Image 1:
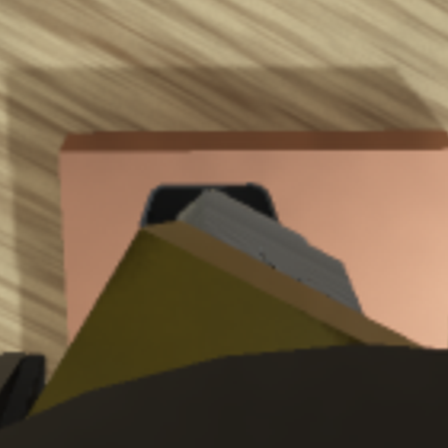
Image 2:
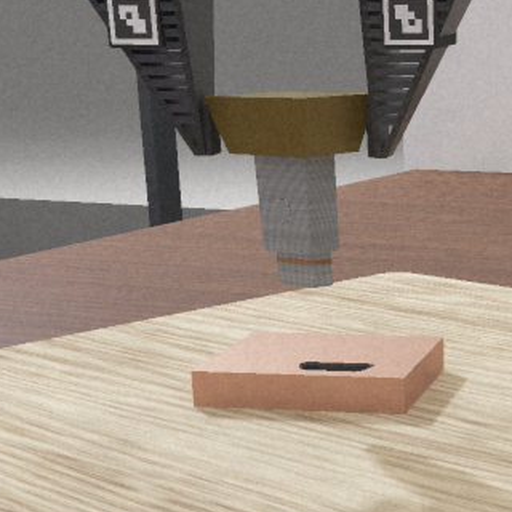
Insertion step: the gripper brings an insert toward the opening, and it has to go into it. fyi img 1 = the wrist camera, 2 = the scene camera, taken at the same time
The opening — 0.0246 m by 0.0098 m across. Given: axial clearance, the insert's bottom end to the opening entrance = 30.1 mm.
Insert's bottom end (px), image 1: (248, 230)

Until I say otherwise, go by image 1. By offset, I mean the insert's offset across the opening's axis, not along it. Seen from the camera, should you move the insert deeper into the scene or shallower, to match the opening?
Deeper

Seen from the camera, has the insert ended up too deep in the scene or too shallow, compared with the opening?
Too shallow
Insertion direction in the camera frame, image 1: [-0.04, -0.28, 0.96]
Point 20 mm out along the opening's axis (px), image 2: (331, 309)
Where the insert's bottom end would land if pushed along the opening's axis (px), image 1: (243, 167)
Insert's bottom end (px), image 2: (304, 284)

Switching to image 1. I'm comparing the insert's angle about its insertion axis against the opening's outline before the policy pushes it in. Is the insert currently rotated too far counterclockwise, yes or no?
No.

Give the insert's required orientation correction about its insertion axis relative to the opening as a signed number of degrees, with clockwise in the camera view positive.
-30°
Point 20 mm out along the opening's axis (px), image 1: (209, 257)

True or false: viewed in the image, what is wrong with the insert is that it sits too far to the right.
True

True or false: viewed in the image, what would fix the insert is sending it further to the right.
False
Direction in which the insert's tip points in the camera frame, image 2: [0.02, 0.96, 0.28]
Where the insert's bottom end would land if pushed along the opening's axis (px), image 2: (309, 372)
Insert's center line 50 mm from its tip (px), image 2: (291, 129)
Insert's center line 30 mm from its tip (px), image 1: (262, 322)
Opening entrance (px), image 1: (209, 213)
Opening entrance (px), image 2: (334, 366)

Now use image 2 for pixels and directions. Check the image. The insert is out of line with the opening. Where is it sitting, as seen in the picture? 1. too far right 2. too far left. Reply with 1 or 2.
2

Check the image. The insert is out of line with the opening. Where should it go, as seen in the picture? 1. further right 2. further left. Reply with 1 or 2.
1

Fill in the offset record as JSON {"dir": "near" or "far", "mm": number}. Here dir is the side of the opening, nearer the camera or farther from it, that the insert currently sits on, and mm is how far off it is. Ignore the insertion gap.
{"dir": "near", "mm": 6.5}

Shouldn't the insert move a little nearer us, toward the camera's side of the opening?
No
